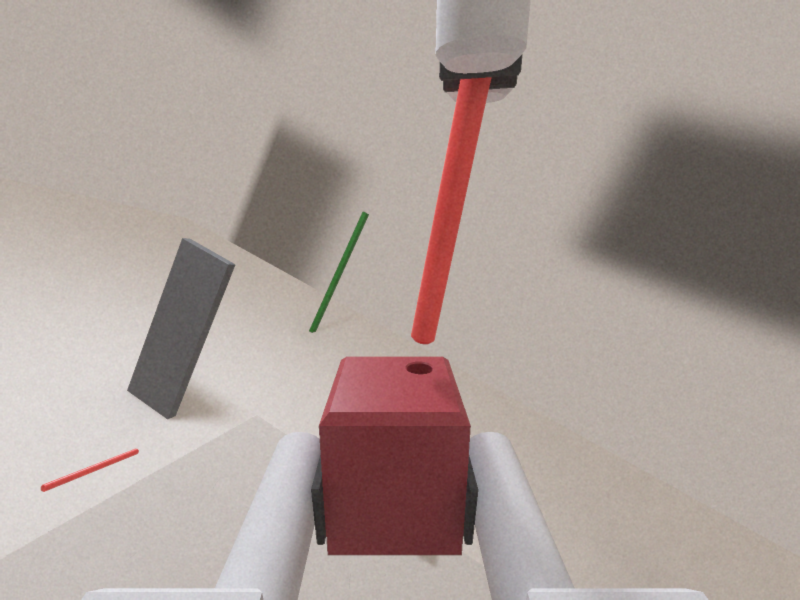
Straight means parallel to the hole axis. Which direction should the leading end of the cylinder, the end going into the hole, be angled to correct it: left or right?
right
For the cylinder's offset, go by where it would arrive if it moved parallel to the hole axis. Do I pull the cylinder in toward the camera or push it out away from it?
Pull it in toward the camera, 2 mm.
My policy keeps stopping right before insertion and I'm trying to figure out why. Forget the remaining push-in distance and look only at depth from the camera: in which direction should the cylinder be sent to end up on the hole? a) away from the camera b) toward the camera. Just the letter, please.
b
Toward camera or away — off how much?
2 mm away from the camera.
